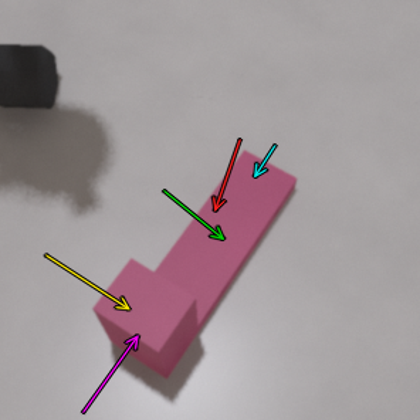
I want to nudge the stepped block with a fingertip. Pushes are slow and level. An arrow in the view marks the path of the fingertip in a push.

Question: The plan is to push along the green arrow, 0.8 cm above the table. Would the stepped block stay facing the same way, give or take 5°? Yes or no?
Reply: No
